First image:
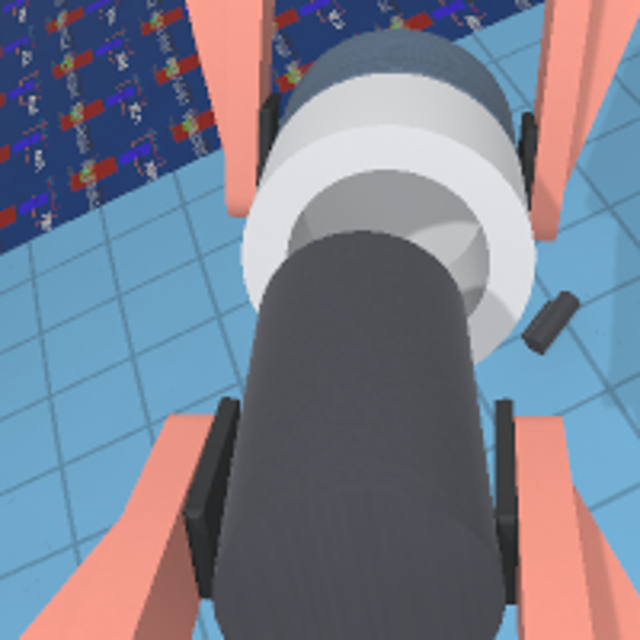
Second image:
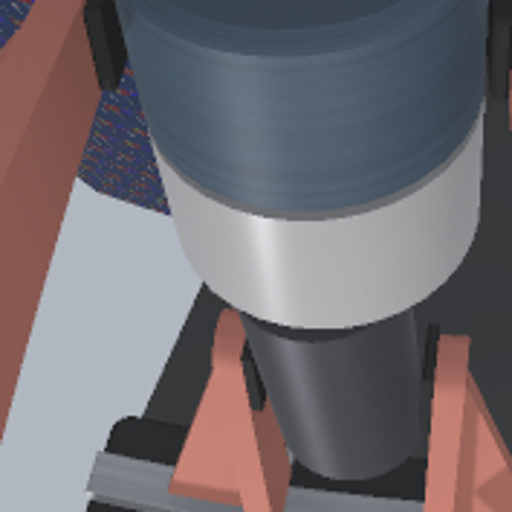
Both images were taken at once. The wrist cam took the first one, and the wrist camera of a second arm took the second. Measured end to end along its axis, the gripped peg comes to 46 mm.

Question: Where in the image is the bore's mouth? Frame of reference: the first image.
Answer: (387, 264)
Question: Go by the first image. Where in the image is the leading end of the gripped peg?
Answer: (362, 325)
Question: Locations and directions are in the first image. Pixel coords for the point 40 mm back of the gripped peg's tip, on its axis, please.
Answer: (359, 562)
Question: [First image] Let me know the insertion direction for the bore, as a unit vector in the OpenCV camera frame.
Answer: [-0.03, -0.42, 0.91]
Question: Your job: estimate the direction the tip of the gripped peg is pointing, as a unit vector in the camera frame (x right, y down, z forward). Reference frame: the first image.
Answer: [-0.08, -0.42, 0.91]
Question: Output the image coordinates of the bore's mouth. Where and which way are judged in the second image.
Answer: (326, 200)
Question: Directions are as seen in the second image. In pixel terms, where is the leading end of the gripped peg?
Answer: (317, 266)
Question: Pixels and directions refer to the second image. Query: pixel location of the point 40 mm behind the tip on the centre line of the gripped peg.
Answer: (349, 402)
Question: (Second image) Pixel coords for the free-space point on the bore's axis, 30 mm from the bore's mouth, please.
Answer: (342, 325)
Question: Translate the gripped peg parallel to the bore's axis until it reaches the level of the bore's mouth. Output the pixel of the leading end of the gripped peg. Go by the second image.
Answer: (307, 198)
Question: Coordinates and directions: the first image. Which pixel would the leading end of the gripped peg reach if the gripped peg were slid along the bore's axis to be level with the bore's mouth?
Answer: (369, 264)
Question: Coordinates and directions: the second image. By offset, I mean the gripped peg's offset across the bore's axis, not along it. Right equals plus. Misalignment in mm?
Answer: -2 mm
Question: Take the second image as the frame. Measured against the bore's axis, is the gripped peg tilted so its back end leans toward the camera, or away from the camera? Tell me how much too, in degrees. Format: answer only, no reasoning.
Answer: toward, 1°
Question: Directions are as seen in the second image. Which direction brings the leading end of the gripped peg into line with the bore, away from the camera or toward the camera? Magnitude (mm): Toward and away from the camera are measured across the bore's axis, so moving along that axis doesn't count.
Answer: toward, 1 mm
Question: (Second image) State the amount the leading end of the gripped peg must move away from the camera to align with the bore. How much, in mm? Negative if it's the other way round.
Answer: -1
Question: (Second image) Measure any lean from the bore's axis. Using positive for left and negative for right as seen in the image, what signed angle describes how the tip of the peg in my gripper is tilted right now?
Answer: 2°
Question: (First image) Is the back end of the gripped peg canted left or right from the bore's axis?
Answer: right
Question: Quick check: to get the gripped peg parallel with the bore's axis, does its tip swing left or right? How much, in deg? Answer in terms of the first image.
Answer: right, 3°
